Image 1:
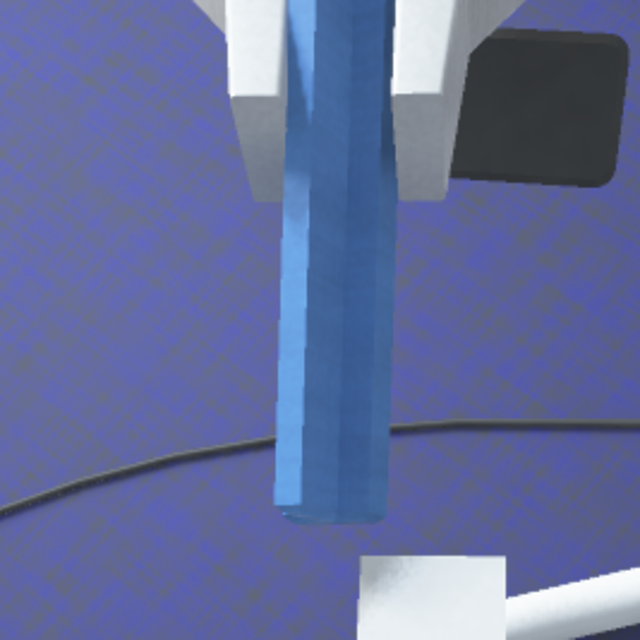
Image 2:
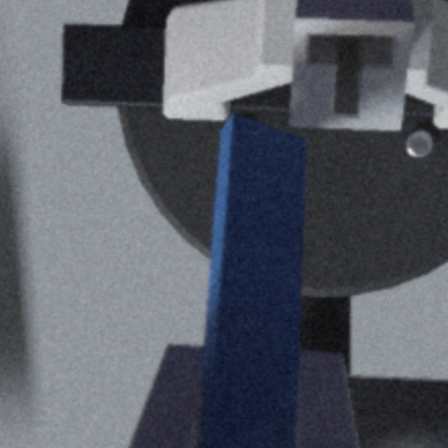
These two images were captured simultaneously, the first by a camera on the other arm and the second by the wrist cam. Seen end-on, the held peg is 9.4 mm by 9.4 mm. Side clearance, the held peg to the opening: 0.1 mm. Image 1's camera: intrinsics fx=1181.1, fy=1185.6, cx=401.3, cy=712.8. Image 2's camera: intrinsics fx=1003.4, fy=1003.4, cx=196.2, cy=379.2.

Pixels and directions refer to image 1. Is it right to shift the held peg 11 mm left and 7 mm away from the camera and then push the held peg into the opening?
Not yet. That move goes the wrong way. Tilt the held peg's tail end 20.0° away from the camera, pivoting on its tip. Turn it 25.3° counterclockwise, as seen from its tail end. Move the held peg 11 mm right and 7 mm away from the camera. Then slide it straight in.
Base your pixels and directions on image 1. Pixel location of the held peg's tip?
(316, 519)
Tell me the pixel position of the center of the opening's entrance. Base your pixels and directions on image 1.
(435, 585)
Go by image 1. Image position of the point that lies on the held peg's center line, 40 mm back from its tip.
(330, 69)
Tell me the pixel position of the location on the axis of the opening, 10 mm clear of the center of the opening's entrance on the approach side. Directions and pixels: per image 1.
(437, 492)
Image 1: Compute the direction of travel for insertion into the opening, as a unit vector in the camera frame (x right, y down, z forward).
[-0.03, 0.95, -0.30]
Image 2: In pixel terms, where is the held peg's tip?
(253, 145)
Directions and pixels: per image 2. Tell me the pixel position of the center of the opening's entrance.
(349, 76)
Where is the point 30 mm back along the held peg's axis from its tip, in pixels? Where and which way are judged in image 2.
(238, 367)
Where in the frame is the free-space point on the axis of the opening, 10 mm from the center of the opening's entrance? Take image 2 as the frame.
(349, 118)
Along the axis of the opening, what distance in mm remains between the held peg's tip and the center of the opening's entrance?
3 mm
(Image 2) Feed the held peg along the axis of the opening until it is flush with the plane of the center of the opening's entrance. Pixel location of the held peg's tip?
(254, 133)
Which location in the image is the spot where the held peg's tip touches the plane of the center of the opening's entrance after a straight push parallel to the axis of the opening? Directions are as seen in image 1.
(314, 549)
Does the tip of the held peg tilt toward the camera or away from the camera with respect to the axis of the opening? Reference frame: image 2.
toward
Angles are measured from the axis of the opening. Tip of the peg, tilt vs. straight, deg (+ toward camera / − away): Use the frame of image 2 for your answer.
20.0°
